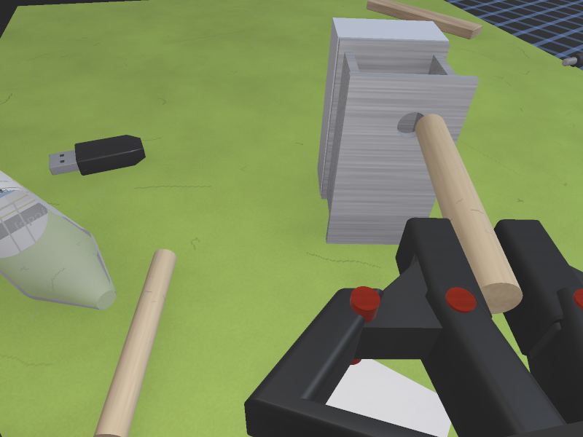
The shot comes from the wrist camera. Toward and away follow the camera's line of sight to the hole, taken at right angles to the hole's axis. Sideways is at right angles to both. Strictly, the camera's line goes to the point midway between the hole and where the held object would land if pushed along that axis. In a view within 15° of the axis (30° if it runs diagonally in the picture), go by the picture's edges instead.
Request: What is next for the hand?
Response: Tilt the gripped object's back end 3° right and 6° away from the camera, pivoting on its leading end. Shift the gripped object 4.4 mm left and 3.0 mm away from the camera. Then push it straight in.
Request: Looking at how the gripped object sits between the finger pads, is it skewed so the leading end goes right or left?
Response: right
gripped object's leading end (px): [429, 127]
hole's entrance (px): [411, 125]
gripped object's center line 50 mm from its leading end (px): [474, 242]
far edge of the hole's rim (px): [417, 136]
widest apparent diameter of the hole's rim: 31 px
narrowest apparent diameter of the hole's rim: 24 px
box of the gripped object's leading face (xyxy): [415, 114, 444, 140]
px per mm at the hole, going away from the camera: 2.6
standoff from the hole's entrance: 9.7 mm
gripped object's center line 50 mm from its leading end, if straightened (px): [494, 253]
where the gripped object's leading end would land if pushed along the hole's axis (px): [421, 111]
